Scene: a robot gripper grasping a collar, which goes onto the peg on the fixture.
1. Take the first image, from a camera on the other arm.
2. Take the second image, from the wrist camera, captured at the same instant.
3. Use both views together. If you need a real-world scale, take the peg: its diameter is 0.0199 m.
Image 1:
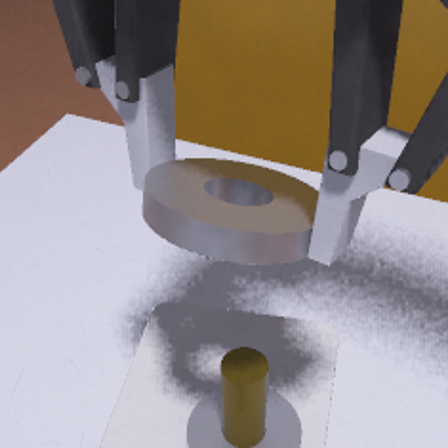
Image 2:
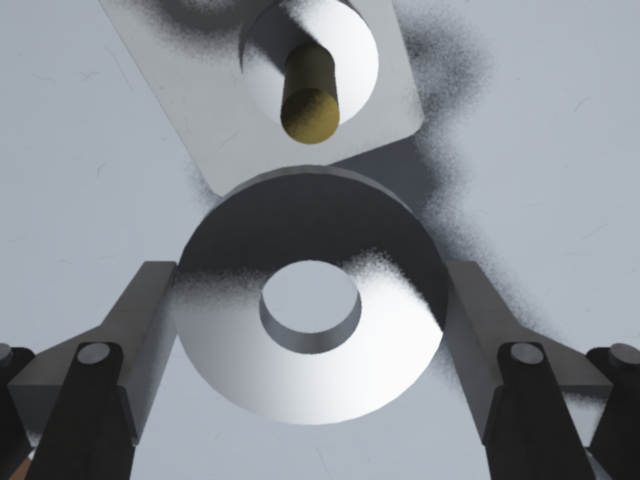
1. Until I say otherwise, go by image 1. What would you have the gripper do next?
Tilt the collar's back end 10° left and 15° toward the camera, pivoting on its leading end. Move the collar 3.8 mm right and 5.9 mm away from the camera. Then push it straight on.
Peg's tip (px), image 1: [244, 365]
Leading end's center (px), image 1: [233, 221]
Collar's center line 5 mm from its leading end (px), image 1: [236, 205]
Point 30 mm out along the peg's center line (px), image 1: [244, 315]
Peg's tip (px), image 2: [310, 117]
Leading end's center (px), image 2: [310, 290]
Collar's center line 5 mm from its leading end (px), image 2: [310, 300]
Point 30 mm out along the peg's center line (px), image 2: [310, 159]
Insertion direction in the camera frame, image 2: [0.00, -0.59, 0.81]
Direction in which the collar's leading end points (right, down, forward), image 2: [-0.01, -0.31, 0.95]
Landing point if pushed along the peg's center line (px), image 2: [310, 136]
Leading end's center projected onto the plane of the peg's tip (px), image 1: [235, 376]
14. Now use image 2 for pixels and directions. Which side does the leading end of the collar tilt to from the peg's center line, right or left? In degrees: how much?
Left, 1°
